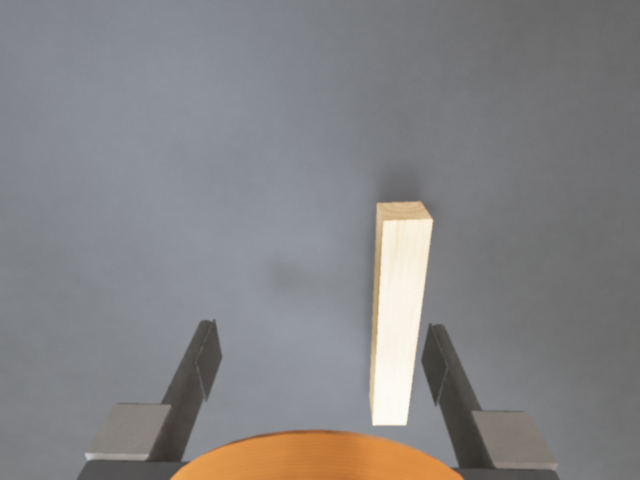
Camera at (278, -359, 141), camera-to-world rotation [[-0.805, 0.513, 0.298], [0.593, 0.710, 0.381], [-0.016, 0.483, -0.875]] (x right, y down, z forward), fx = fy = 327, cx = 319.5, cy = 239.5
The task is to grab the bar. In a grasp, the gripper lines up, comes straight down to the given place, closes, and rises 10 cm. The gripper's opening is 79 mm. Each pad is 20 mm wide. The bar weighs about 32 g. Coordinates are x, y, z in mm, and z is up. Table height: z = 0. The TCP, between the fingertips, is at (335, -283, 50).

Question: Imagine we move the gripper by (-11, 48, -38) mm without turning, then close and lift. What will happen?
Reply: It's held firmly, and lifts cleanly.

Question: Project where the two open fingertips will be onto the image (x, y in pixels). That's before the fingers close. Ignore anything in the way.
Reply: (318, 329) and (467, 332)

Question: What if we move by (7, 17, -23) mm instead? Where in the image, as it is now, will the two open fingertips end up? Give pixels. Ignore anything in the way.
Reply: (247, 330) and (414, 333)

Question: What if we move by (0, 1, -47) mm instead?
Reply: (246, 270) and (401, 273)

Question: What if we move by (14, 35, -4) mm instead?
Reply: (255, 390) and (431, 394)

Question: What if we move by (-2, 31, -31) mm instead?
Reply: (283, 327) and (441, 329)
